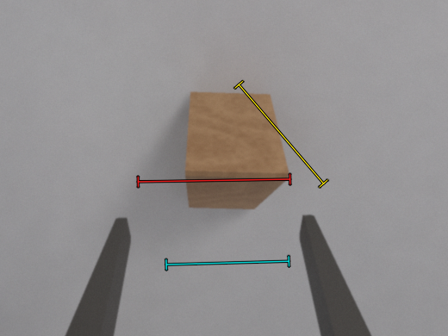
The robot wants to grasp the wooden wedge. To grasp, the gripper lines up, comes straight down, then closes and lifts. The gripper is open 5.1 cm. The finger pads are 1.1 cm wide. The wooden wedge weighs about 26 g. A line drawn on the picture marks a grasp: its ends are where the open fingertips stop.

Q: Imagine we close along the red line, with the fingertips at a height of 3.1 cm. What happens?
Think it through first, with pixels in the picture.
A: Open fingertips: (138, 181) and (290, 179)
Way in: clear.
The fingers overlap it by 0.8 cm from their tips.
Width at the pads: 2.9 cm
Once gripped, the pads press on it head-on.
Weight: about 26 g
Center of mass: (228, 162), 0.6 cm horizontally from the middle of where it's gripped
The pads can hold that.
Answer: It's held firmly, and lifts cleanly.
